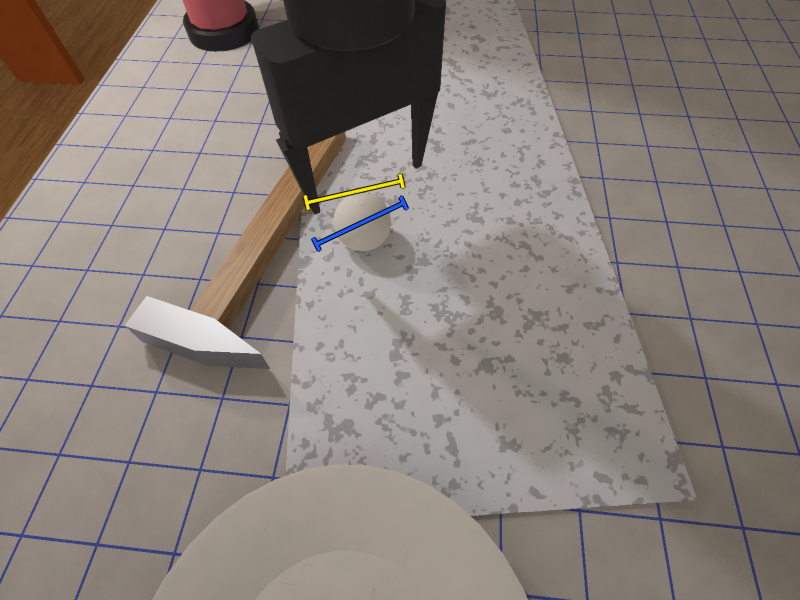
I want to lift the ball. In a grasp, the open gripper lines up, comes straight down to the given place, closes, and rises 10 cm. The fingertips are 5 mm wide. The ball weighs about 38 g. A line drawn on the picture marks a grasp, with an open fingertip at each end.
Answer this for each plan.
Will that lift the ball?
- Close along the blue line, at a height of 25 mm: Yes
